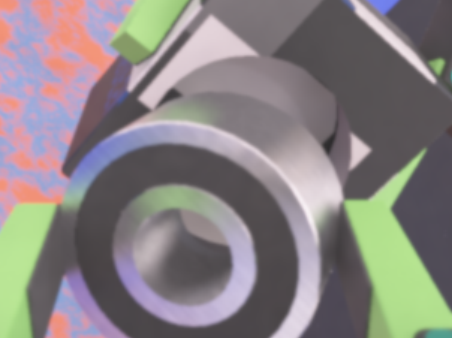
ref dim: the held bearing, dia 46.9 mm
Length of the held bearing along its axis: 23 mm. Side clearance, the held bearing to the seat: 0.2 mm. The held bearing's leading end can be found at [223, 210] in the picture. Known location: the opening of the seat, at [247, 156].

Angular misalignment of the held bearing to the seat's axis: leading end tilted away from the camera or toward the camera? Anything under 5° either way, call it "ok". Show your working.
Leading end at [223, 210]
20 mm back along its center line: [188, 250]
If it were straight, that would be at [225, 266]
The difference has a component of 15.6 px toward the camera
At about 4.98 px/mm, that's 15.6 / 4.98 = 3.1 mm
Its back end leans asin(3.1 / 20) = 9° that way, so its leading end points away from the camera
So: Away
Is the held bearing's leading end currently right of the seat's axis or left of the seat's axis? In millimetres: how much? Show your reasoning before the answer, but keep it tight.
Leading end at [223, 210], seat at [247, 156]
Gap along the axis ≈ 28.2 mm
Pushed straight in, it lands at [220, 150]
Its miss has a component of 25.9 px left
Scale that way ≈ 4.44 px/mm
Offset = 25.9 / 4.44 = 5.8 mm
So: 5.8 mm left
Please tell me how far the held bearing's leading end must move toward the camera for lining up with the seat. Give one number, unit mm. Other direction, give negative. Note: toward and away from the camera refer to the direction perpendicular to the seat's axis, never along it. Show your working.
Leading end at [223, 210], seat at [247, 156]
Gap along the axis ≈ 28.2 mm
Pushed straight in, it lands at [220, 150]
Its miss has a component of 8.1 px toward the camera
Scale that way ≈ 4.03 px/mm
Offset = 8.1 / 4.03 = 2.0 mm
So: -2.0
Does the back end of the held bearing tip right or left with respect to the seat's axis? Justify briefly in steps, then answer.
Leading end at [223, 210]
20 mm back along its center line: [188, 250]
If it were straight, that would be at [225, 266]
The difference has a component of 35.4 px left
At about 5.85 px/mm, that's 35.4 / 5.85 = 6.1 mm
Its back end leans asin(6.1 / 20) = 18° that way, so its leading end points right
So: Left
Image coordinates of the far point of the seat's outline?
[253, 245]
